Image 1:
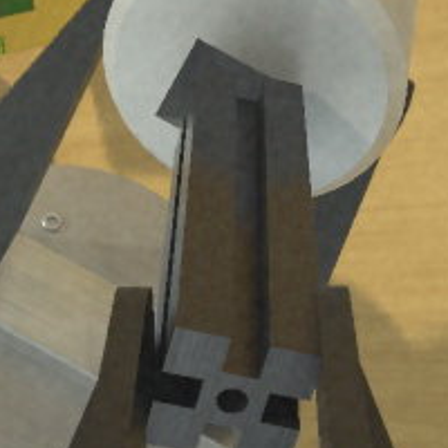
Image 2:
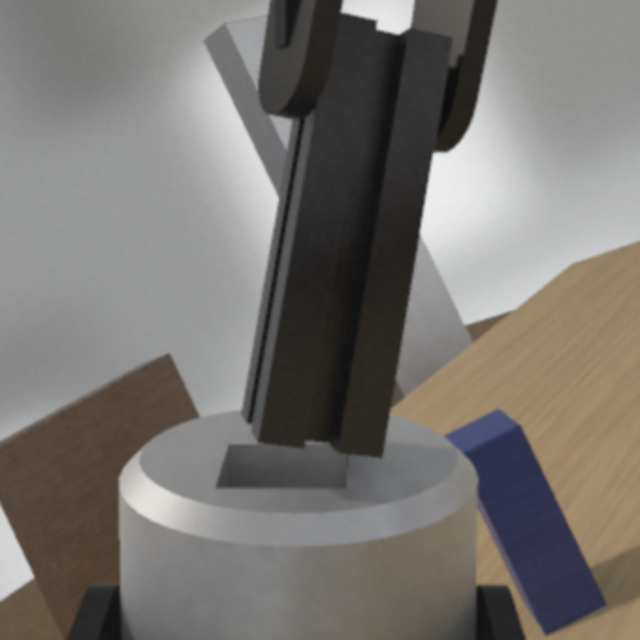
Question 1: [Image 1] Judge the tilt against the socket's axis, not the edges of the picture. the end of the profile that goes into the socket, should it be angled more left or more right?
right
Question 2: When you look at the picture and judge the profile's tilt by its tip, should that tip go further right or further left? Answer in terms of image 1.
The tip should go further right.
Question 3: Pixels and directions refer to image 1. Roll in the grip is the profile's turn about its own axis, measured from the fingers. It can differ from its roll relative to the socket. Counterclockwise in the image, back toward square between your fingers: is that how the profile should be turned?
Yes
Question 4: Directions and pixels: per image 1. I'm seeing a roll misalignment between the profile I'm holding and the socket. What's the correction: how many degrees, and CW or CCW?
12° CW
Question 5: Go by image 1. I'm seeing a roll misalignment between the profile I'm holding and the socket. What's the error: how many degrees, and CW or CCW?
12° CCW
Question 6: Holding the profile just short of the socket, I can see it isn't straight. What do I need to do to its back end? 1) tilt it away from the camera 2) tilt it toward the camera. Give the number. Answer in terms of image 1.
1
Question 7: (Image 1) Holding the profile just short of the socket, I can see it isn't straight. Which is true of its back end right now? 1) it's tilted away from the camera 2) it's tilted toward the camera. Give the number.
2
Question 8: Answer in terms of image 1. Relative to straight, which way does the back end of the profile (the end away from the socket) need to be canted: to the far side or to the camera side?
Far side
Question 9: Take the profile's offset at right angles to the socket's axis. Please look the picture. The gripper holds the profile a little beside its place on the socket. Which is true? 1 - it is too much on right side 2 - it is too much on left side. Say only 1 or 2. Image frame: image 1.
1
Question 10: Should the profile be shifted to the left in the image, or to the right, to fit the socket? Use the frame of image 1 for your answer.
It should be shifted to the left.
